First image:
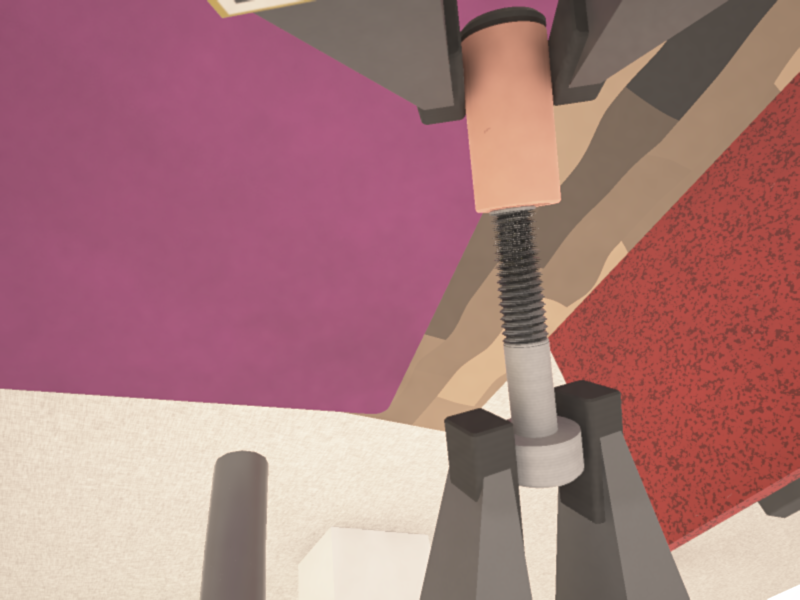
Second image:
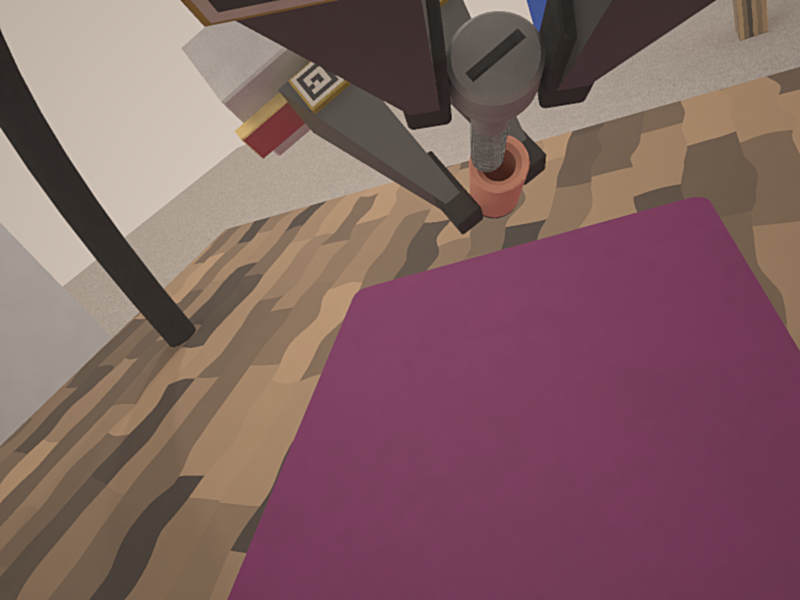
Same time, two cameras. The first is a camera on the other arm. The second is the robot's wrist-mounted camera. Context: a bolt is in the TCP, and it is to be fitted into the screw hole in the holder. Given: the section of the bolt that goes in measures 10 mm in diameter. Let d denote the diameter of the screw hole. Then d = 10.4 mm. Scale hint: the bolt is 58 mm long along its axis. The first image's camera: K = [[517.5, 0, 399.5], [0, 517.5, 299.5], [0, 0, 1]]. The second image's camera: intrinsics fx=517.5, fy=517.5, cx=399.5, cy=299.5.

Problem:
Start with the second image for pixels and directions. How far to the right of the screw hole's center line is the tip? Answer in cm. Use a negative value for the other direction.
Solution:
-0.37
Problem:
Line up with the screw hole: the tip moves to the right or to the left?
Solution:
right
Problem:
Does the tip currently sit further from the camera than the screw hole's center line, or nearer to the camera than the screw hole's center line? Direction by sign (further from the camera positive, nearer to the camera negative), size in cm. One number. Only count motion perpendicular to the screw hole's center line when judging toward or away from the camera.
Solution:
0.16
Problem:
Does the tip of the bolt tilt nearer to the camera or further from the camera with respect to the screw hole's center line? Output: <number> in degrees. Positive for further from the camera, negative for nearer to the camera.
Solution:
-1
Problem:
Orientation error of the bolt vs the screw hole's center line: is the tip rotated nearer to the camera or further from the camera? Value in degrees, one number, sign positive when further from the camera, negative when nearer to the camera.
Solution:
-1
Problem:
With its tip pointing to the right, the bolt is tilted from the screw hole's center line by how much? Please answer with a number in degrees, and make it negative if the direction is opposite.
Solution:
0
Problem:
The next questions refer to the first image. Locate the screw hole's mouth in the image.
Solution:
(517, 207)
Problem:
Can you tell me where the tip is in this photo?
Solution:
(512, 208)
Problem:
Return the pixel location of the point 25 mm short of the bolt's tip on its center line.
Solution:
(524, 325)
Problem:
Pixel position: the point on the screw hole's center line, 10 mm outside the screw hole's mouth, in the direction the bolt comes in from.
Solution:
(521, 253)
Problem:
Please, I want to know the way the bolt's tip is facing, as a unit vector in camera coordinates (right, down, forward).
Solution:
[-0.13, -0.99, -0.10]
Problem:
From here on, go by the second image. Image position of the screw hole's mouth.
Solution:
(498, 163)
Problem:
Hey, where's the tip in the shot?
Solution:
(487, 156)
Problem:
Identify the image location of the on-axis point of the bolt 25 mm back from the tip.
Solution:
(489, 123)
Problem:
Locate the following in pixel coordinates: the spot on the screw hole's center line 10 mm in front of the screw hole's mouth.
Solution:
(500, 151)
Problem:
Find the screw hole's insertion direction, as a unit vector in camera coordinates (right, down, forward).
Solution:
[0.14, 0.06, 0.99]
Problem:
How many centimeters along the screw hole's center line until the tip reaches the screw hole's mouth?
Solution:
0.02 cm
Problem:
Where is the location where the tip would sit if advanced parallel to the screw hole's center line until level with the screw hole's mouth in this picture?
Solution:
(487, 157)
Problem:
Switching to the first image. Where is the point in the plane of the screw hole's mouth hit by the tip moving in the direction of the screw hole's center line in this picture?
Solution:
(512, 207)
